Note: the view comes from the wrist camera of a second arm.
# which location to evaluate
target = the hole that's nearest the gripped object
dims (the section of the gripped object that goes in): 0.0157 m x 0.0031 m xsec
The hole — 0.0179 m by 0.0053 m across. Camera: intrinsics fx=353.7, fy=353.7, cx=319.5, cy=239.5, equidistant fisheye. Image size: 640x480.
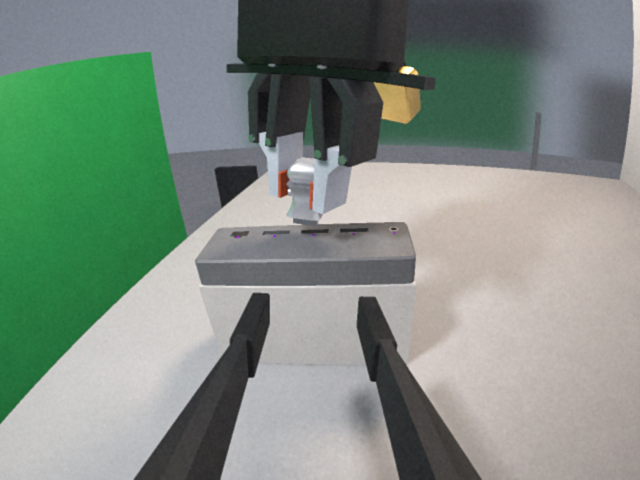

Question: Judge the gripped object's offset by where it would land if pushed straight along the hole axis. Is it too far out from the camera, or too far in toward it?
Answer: Too far in toward the camera, 2 mm.
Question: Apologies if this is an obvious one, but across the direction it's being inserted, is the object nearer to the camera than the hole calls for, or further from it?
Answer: nearer
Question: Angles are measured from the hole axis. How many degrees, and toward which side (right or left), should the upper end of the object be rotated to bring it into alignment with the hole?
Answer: 7° to the left
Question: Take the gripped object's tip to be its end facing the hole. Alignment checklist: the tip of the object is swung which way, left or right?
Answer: left
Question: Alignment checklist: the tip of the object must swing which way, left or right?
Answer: right
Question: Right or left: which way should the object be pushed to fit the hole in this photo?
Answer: It should be pushed to the right.
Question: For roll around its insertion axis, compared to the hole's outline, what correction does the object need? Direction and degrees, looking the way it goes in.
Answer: Counterclockwise 7°
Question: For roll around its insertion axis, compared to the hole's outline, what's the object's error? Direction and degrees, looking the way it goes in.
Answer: Clockwise 7°
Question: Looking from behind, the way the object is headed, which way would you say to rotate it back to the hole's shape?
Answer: Counterclockwise.
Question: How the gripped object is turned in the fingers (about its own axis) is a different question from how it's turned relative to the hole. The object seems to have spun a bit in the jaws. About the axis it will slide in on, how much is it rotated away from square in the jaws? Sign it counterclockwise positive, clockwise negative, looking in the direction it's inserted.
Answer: 27°
